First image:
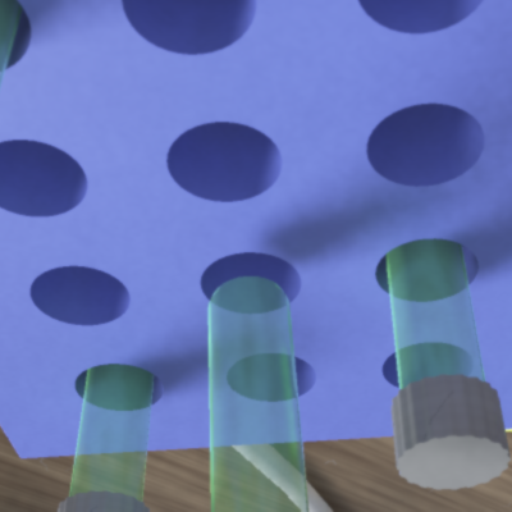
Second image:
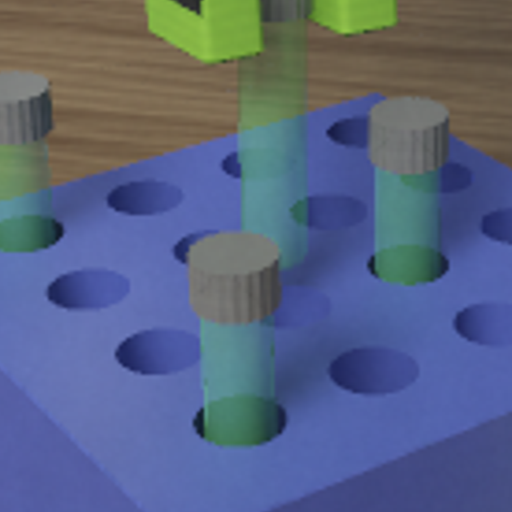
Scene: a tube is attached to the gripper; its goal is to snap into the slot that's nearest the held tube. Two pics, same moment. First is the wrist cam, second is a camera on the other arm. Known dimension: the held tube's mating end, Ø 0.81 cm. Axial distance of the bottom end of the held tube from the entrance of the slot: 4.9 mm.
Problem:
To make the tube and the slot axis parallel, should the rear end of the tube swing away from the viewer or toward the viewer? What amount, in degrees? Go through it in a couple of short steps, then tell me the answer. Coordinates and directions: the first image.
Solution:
Leading end at [248, 300]
20 mm back along its center line: [258, 482]
If it were straight, that would be at [245, 491]
The difference has a component of 8.1 px toward the viewer
At about 5.46 px/mm, that's 8.1 / 5.46 = 1.5 mm
Its rear end leans asin(1.5 / 20) = 4° that way, so its leading end points away from the viewer
Answer: 4° away
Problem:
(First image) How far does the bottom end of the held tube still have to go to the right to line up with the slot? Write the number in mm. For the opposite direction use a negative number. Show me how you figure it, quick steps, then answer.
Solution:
Leading end at [248, 300], slot at [250, 284]
Gap along the axis ≈ 4.9 mm
Pushed straight in, it lands at [249, 261]
Its miss has a component of 2.0 px to the left
Scale that way ≈ 9.61 px/mm
Offset = 2.0 / 9.61 = 0.2 mm
Answer: 0.2
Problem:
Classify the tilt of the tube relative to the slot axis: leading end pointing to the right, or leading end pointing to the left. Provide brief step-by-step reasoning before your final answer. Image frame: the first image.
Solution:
Leading end at [248, 300]
20 mm back along its center line: [258, 482]
If it were straight, that would be at [245, 491]
The difference has a component of 13.0 px to the right
At about 11.78 px/mm, that's 13.0 / 11.78 = 1.1 mm
Its rear end leans asin(1.1 / 20) = 3° that way, so its leading end points to the left
Answer: left
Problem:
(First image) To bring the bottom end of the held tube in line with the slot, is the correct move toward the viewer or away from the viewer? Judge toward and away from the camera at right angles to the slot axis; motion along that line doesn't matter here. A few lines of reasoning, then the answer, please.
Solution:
The first image: leading end at [248, 300], slot at [250, 284]
The second image: leading end at [273, 258], slot at [289, 306]
Let g be the gap along the axis, d the offset away from the first image's camera, and s the offset to the right in the first image
s ≈ -0.2 mm
In the first image it looks 1.6 mm out along the axis: 0.8 g + 0.61 d = 1.6
In the second image it looks 6.0 mm out along the axis: 0.87 g - 0.46 d + 0.2 s = 6.0
Solving: g = 4.9 mm, d = -3.8 mm
Answer: away
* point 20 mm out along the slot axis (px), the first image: [248, 459]
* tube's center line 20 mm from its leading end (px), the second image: [272, 107]
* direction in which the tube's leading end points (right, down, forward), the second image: [-0.01, 0.94, 0.35]
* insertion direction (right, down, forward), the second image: [0.01, 0.90, 0.44]
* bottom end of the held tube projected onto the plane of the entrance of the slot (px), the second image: [274, 293]
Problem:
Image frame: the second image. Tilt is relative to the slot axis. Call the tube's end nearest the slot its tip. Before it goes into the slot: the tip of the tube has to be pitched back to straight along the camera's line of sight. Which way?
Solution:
Away from the lens
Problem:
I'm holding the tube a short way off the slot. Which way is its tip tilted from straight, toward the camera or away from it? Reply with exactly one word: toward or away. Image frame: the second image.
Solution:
toward
